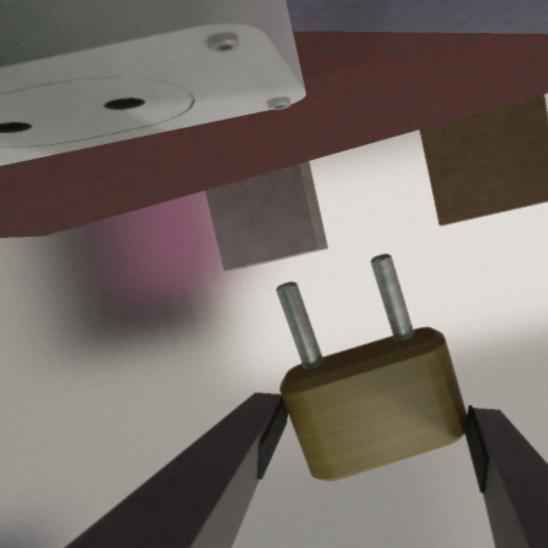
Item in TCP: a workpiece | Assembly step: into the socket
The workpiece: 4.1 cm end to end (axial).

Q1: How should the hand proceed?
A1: Swing the workpiece's rear end 7 deg to the left and 11 deg nearer to the camera, pivoting on its tip. Roll it 5 deg anticlockwise, as seen from its rear end. Shift the workpiece 3.80 cm to the left and 0.90 cm nearer to the camera. Then slide it straight in.
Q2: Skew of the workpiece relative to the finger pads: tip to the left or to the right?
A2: Left
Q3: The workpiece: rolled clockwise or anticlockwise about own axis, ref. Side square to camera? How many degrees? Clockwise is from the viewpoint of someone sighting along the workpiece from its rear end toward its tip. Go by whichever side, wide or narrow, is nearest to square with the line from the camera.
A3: 3 deg anticlockwise
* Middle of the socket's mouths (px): [67, 115]
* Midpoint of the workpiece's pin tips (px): [333, 270]
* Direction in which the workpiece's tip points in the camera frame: [-0.26, -0.91, -0.31]
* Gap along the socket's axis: 3.26 cm
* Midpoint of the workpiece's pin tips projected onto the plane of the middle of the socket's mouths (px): [295, 100]
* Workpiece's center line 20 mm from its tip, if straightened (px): [355, 370]
